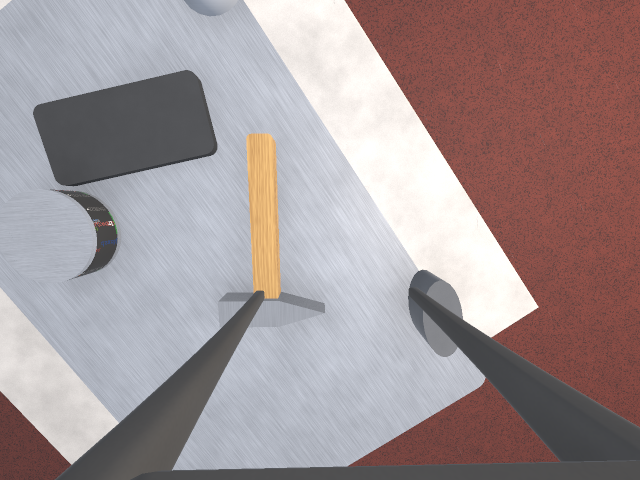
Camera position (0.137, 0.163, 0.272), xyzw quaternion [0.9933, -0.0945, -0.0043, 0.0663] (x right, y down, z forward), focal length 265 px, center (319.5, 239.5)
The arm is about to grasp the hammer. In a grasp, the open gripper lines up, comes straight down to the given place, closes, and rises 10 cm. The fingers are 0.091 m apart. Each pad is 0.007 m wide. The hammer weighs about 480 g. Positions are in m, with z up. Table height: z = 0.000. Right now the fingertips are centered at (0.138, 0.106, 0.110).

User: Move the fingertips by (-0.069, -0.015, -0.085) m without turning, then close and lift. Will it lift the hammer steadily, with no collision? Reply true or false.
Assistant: false
